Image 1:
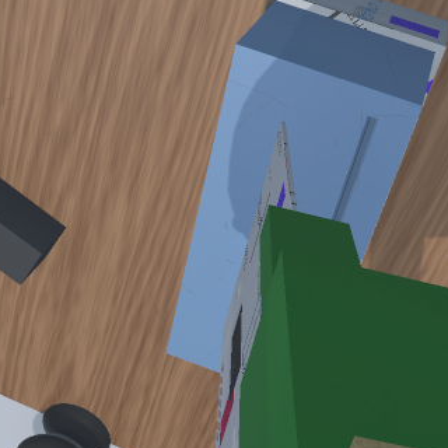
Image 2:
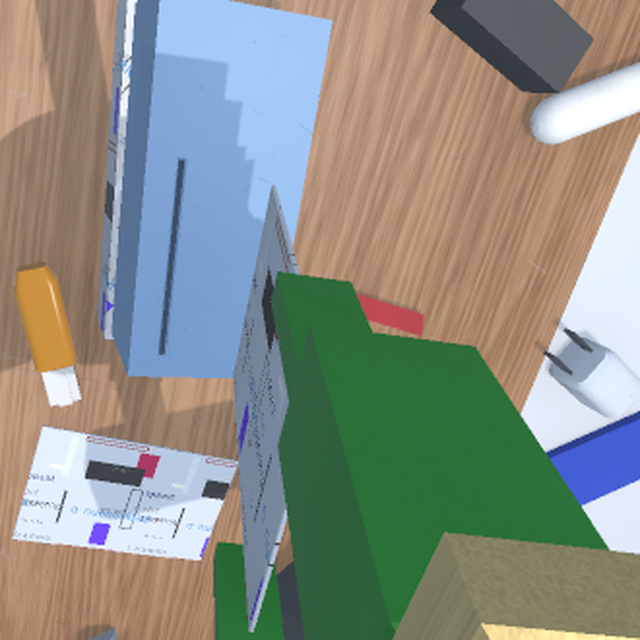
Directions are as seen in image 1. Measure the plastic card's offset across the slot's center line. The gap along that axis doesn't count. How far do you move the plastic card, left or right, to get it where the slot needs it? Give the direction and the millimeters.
17.4 mm right

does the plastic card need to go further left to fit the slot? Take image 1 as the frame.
no

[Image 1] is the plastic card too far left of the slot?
yes

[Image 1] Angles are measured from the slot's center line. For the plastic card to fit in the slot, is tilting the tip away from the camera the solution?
No

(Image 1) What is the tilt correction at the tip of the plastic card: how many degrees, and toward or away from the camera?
12° toward the camera

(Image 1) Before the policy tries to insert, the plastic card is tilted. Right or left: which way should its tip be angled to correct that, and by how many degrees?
Right, 12 degrees

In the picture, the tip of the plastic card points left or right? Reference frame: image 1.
left
